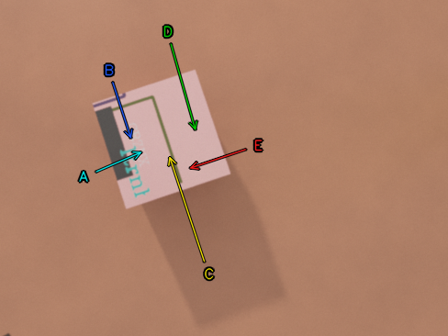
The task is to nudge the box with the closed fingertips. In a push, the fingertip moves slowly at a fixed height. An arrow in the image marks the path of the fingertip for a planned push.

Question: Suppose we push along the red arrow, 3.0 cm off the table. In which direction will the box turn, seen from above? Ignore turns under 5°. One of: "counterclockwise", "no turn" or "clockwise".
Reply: clockwise

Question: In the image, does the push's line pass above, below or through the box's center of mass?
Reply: Below it

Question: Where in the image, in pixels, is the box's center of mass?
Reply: (164, 141)

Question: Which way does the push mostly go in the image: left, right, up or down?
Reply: left
